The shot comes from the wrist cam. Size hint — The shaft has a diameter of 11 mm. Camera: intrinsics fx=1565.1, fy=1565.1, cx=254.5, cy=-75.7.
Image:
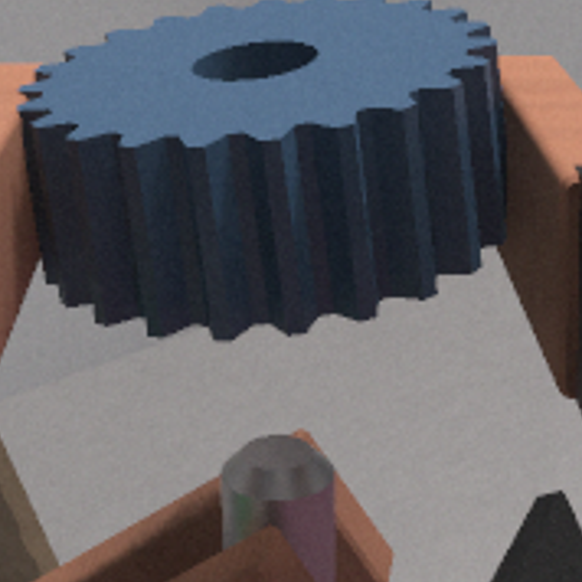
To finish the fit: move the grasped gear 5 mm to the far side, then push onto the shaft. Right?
No. Tilt the grasped gear's tail end 6° right and 3° to the far side, pivoting on its leading end. Then make that move, and push it straight on.

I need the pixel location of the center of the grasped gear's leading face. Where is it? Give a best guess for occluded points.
(277, 228)

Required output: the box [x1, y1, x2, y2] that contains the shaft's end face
[241, 434, 313, 469]

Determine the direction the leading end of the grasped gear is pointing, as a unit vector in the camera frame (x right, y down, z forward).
[0.13, 0.97, 0.20]

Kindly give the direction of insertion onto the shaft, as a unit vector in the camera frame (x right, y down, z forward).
[0.02, 0.99, 0.15]

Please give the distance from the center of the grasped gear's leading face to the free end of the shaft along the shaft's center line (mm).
24 mm

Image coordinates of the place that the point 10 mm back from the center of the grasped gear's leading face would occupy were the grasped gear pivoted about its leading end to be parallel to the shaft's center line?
(275, 121)

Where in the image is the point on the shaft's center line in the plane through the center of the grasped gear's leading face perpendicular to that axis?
(273, 209)

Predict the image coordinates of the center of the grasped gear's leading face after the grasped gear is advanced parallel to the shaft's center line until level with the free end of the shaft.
(281, 479)
